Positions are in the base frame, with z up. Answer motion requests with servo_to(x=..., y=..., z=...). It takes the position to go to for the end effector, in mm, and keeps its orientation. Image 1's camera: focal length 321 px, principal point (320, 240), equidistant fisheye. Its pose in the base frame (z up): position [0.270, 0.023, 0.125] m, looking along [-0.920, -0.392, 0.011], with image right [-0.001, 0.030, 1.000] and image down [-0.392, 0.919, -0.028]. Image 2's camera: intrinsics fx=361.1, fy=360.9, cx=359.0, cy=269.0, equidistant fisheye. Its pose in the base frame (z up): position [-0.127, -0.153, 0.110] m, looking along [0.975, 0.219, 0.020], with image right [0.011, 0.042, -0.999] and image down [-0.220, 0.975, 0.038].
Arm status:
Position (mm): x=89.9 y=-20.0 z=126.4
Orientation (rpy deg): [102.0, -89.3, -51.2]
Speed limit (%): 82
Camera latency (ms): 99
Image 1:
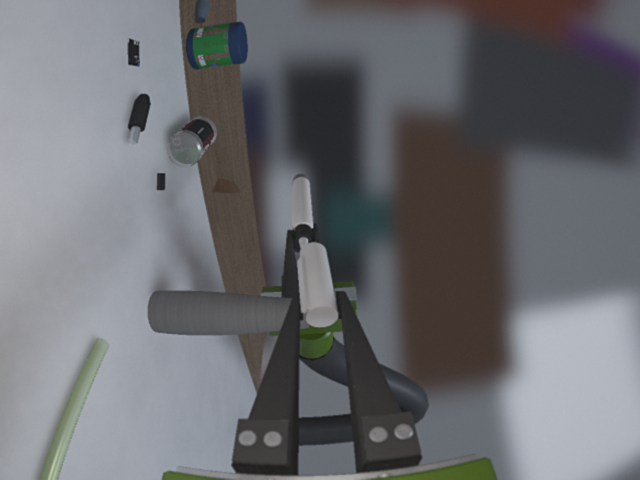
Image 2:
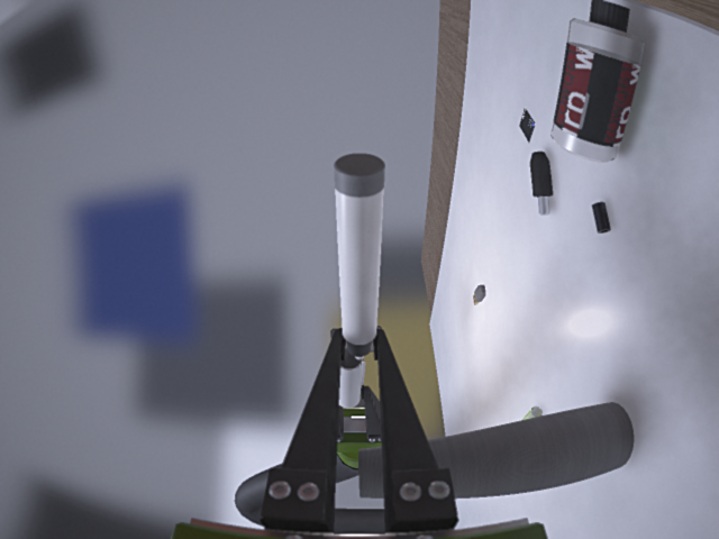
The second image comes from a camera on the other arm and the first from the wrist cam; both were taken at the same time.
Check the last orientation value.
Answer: [102.0, -89.3, -51.2]
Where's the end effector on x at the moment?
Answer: 89.9 mm
